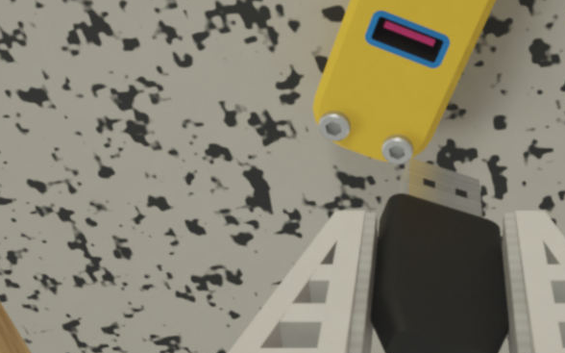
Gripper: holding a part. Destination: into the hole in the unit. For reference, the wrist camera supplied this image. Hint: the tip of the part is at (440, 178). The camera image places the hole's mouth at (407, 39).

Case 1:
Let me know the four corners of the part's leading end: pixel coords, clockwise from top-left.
(409, 156), (480, 179), (469, 200), (400, 178)
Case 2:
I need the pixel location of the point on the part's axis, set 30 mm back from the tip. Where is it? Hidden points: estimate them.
(440, 306)
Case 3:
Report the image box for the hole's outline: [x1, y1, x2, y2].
[370, 15, 444, 63]
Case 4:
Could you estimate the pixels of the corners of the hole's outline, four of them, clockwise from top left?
(379, 15), (444, 40), (434, 63), (370, 38)
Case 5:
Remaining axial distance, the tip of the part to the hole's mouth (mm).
27.5 mm
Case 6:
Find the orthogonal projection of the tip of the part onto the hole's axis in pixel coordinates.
(387, 116)
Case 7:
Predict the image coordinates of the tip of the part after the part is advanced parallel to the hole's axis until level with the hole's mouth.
(452, 95)
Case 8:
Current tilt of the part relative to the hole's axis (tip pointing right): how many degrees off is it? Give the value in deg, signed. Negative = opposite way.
-4
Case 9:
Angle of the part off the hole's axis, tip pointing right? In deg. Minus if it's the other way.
-4
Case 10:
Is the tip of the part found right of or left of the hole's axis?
right
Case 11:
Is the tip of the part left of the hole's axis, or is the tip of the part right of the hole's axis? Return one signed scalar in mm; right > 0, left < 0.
10.0
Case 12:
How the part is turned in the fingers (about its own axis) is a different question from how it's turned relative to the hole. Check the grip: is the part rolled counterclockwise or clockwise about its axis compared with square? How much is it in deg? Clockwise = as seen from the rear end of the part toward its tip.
clockwise, 21°
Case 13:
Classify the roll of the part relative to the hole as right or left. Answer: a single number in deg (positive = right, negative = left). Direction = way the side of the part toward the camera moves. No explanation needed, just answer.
-1
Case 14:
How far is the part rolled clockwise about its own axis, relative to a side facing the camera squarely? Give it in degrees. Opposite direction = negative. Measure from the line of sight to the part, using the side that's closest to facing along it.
21
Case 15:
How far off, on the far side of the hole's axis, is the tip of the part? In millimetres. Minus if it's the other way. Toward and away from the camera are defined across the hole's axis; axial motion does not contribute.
9.5
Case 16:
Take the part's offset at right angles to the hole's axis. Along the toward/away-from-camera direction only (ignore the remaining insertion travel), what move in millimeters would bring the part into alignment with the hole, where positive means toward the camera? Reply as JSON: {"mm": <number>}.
{"mm": 9.5}
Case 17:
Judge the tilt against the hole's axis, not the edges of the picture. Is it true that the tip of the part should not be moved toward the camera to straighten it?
No
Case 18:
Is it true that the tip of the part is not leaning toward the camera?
Yes
